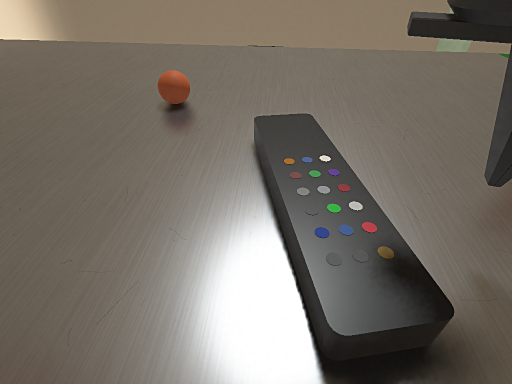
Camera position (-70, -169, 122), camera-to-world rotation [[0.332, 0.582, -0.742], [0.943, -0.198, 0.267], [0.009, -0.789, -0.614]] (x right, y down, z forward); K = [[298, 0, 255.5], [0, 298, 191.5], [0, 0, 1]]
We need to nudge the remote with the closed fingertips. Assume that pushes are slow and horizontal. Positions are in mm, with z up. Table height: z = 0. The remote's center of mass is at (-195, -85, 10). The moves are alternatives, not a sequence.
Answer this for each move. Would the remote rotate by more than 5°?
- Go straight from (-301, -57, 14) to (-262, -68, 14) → No
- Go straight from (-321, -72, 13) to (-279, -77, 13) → No
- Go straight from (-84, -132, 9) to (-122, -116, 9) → No
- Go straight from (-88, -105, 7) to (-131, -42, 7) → Yes
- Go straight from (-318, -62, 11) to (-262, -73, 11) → No
